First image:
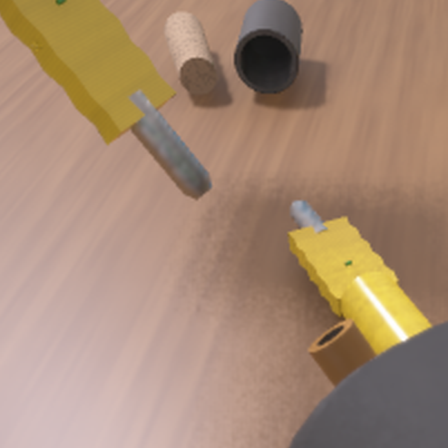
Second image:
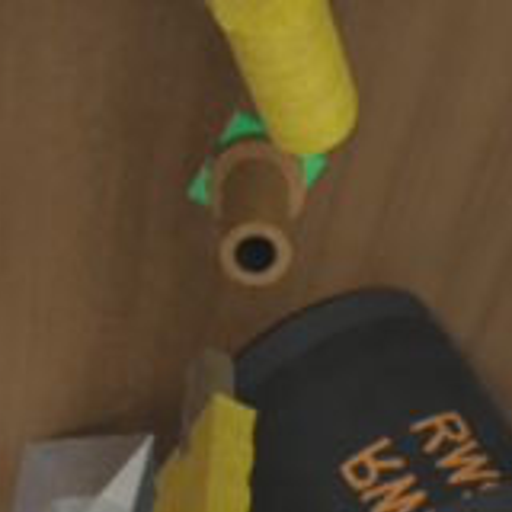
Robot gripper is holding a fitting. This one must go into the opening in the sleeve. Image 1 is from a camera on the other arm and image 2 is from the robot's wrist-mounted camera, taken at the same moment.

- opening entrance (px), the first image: (330, 335)
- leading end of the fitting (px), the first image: (204, 193)
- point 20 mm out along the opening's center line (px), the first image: (247, 222)
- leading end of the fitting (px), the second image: (212, 359)
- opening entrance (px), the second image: (255, 254)
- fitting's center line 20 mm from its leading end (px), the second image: (199, 497)
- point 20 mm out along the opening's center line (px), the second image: (255, 362)
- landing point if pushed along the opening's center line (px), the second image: (216, 214)
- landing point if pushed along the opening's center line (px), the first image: (311, 338)
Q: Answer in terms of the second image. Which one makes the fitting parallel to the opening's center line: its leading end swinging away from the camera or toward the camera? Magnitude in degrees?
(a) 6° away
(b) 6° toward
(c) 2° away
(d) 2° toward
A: c
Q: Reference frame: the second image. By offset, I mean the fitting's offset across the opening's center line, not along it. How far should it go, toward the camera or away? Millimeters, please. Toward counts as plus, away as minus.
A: -5.0 mm
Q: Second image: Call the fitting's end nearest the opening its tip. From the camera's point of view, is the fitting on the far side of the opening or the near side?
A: The near side
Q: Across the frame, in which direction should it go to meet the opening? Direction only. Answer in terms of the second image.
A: right
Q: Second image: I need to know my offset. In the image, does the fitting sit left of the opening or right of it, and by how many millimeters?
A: Left of it, 4.5 mm
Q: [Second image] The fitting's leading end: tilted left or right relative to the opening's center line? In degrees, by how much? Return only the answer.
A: right, 2°
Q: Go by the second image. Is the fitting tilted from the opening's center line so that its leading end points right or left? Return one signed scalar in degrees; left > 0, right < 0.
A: -2
